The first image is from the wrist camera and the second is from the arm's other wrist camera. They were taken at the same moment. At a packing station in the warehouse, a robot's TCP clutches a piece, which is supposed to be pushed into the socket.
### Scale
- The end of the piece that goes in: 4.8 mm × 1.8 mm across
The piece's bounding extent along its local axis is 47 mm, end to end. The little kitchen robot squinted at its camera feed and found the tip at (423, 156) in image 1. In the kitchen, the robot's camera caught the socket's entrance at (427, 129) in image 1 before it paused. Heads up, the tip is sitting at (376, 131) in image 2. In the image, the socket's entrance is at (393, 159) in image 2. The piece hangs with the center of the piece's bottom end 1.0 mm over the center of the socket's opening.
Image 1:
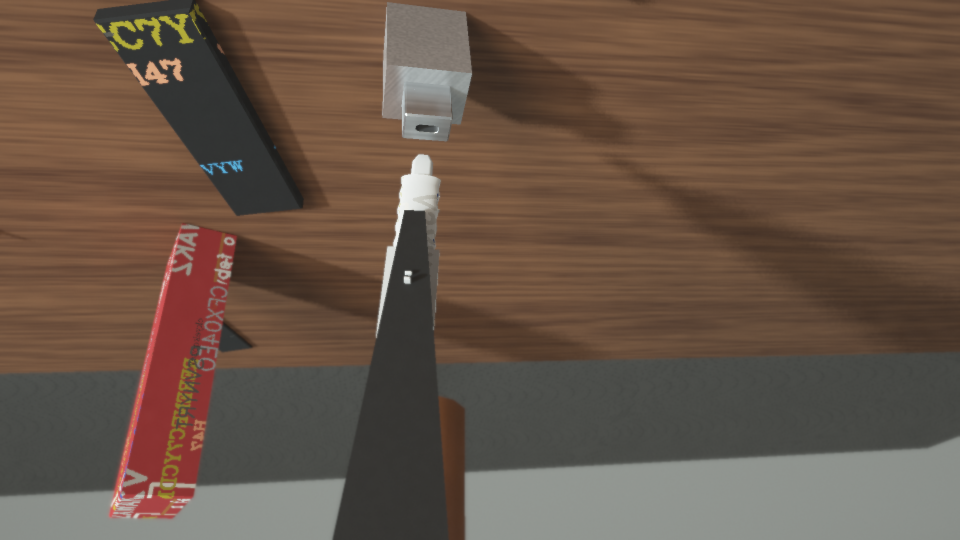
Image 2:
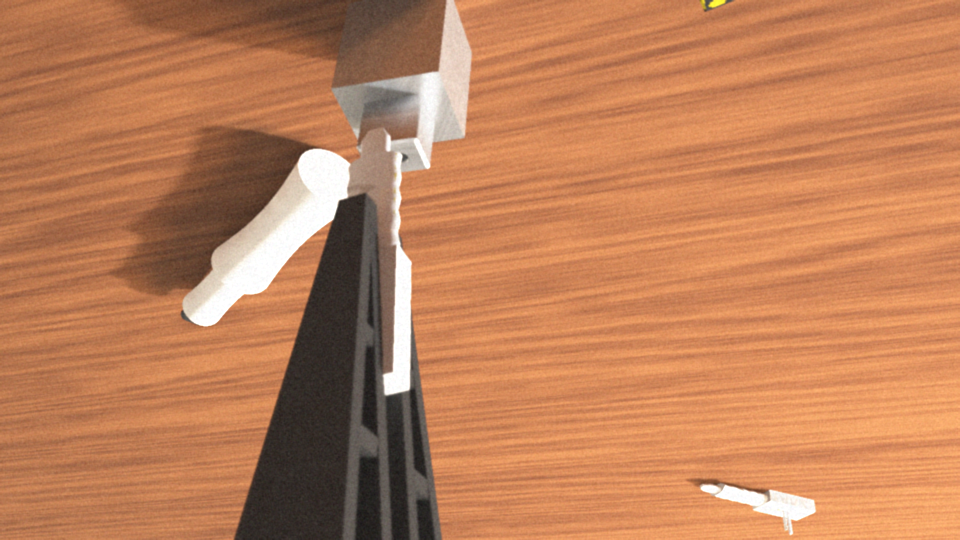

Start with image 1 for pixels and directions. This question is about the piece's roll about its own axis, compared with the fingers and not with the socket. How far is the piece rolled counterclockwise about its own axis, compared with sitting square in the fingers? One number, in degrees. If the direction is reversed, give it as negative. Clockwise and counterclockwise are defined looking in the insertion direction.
-0.1
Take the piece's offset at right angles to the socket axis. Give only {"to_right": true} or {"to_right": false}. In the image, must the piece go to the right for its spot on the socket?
{"to_right": true}
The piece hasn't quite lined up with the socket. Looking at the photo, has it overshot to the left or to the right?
It has overshot to the left.
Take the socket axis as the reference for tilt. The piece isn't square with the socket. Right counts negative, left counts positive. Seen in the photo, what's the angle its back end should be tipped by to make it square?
-6.0°
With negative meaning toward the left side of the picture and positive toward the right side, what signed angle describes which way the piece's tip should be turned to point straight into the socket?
-6.0°
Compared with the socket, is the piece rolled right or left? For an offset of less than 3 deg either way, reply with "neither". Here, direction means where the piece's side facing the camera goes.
left
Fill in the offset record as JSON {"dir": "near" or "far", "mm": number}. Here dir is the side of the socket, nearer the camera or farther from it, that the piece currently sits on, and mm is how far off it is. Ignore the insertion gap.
{"dir": "far", "mm": 7.8}
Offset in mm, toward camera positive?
-7.8 mm
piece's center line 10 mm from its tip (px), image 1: (420, 190)
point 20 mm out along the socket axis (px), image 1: (430, 199)
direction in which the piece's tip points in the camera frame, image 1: [0.02, -0.85, 0.52]
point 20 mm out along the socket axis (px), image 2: (379, 256)
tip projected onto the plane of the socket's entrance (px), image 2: (376, 126)
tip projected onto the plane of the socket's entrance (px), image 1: (423, 153)
